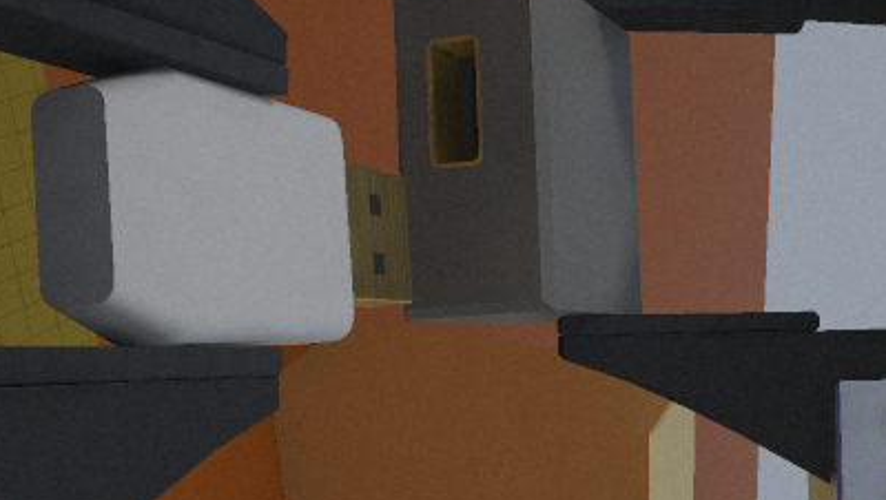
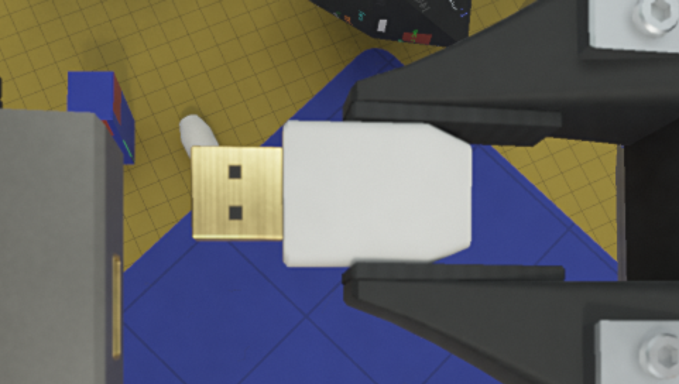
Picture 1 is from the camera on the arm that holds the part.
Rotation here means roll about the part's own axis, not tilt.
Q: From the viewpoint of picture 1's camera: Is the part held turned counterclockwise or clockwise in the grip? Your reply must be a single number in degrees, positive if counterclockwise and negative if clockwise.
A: 5

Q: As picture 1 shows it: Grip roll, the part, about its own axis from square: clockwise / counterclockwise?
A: counterclockwise

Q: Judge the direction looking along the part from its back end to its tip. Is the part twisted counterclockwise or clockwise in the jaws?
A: counterclockwise
